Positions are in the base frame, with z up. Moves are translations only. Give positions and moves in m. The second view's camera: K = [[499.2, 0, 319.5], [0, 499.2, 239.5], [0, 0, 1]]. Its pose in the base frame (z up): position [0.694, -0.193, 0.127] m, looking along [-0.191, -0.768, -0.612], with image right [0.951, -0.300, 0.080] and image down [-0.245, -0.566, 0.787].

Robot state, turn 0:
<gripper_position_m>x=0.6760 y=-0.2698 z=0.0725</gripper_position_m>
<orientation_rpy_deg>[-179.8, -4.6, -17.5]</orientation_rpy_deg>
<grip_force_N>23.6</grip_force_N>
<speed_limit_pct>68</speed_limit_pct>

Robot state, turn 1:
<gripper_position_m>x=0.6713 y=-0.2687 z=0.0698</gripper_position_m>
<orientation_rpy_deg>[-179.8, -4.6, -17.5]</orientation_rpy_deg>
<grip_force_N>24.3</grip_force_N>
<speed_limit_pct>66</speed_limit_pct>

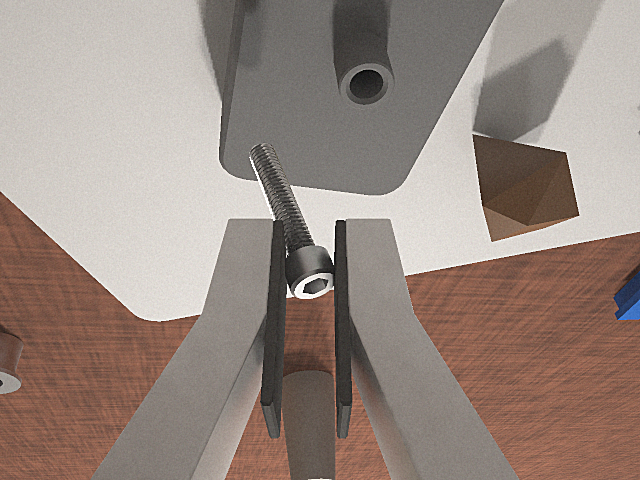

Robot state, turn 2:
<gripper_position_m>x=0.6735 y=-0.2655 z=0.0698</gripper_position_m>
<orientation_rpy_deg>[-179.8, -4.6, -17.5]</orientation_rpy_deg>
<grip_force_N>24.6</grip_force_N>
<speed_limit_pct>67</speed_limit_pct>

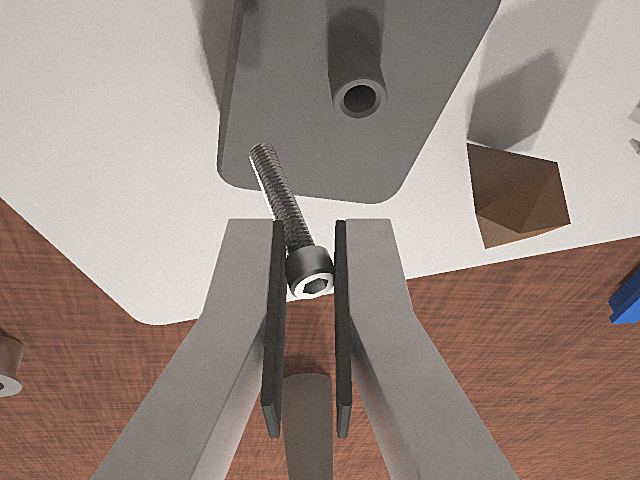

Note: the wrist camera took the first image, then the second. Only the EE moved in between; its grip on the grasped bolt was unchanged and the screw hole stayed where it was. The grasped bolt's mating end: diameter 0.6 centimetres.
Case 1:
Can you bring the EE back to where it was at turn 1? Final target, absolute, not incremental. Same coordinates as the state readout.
x=0.6713 y=-0.2687 z=0.0698

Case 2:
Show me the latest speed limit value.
67%
